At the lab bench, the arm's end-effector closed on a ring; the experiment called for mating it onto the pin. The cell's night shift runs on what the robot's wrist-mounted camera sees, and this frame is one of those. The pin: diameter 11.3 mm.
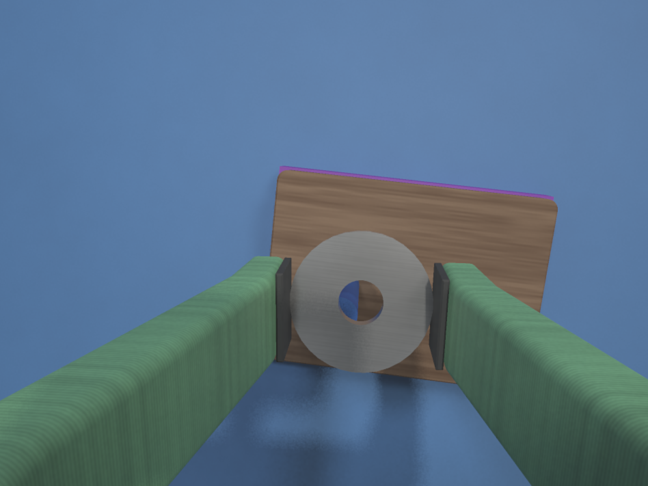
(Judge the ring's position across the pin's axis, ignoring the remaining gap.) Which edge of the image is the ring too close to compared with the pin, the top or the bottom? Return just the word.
top
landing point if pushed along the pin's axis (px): (361, 286)
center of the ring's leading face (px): (360, 299)
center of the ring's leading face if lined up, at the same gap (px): (336, 331)
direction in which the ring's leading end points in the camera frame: [0.07, -0.07, 0.99]
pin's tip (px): (339, 314)
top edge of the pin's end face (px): (339, 297)
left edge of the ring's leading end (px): (292, 298)
